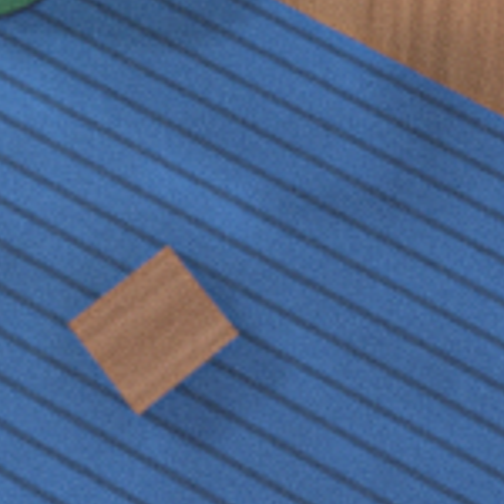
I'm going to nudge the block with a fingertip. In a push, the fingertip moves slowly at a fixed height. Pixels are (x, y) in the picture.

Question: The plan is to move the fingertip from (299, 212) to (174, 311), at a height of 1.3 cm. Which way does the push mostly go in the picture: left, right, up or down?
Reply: left

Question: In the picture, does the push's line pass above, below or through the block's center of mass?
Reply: Through it

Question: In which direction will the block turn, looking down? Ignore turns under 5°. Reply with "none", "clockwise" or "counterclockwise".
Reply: none
